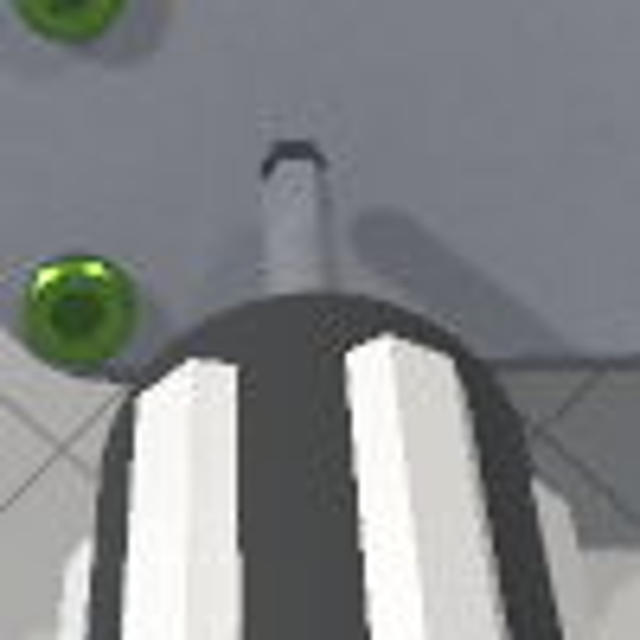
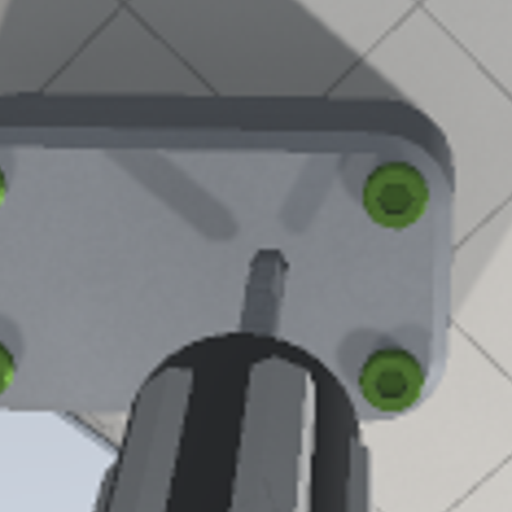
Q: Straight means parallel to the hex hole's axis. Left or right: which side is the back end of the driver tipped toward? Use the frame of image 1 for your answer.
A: Left
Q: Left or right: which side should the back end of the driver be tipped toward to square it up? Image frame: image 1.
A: Right
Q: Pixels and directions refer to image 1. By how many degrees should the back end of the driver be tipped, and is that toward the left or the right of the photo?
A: 2.3°, toward the right.
